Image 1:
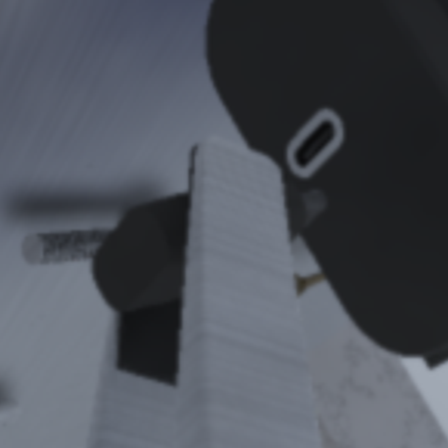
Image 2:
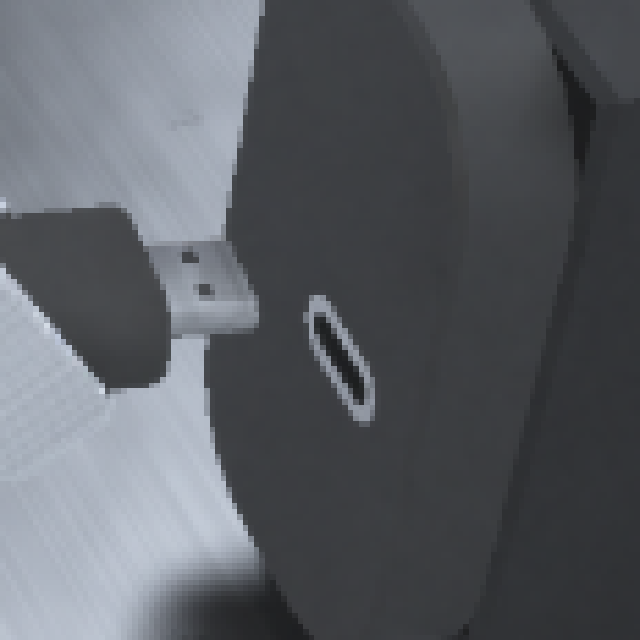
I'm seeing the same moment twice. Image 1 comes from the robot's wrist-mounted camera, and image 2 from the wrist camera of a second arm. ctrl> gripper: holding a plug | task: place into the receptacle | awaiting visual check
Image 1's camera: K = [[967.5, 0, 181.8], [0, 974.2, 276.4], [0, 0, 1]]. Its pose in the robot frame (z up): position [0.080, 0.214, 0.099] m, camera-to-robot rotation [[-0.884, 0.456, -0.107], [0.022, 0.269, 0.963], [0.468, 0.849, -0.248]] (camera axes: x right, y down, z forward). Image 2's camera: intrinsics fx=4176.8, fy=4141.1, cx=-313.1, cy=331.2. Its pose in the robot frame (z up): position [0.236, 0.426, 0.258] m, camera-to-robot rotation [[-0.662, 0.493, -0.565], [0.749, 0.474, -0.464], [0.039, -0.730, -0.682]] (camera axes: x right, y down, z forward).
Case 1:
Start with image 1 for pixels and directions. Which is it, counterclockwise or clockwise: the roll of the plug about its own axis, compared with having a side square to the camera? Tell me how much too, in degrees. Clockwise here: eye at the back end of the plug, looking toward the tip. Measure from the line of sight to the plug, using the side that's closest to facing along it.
Counterclockwise, 22.9°

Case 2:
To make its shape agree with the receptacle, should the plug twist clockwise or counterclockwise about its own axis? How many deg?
Clockwise, 1.5°

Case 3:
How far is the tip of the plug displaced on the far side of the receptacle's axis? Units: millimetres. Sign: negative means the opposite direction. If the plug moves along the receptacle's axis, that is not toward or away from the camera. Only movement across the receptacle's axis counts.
-3.7

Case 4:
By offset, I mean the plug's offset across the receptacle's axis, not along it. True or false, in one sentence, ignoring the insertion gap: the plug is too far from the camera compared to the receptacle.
False, it is not too far from the camera.

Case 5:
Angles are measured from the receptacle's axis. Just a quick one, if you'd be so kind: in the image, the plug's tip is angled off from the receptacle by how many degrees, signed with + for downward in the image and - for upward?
+1.8°

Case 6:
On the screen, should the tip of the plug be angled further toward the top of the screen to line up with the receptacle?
Yes

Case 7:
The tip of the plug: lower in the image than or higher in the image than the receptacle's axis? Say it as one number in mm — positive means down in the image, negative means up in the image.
7.9

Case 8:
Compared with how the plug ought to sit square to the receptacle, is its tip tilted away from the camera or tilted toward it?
Away from the camera

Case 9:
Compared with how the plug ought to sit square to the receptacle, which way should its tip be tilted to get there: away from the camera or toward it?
Toward it
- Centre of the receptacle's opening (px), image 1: (314, 144)
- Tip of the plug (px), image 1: (304, 214)
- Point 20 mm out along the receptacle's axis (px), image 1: (193, 174)
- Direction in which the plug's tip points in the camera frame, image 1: [0.72, -0.21, 0.66]
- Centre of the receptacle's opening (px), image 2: (340, 358)
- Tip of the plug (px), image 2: (242, 282)
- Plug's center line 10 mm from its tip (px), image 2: (99, 298)
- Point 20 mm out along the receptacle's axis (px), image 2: (69, 410)
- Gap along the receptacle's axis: 8.4 mm
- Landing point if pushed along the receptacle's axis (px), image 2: (356, 261)
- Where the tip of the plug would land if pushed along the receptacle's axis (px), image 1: (351, 199)

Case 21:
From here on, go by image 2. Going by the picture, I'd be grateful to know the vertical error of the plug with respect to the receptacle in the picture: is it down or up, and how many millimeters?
Up, 6.3 mm

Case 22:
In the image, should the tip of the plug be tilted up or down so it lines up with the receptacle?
up

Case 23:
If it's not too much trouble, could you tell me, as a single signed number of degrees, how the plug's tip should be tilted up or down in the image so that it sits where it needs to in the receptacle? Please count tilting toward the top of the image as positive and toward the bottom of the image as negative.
+4.1°
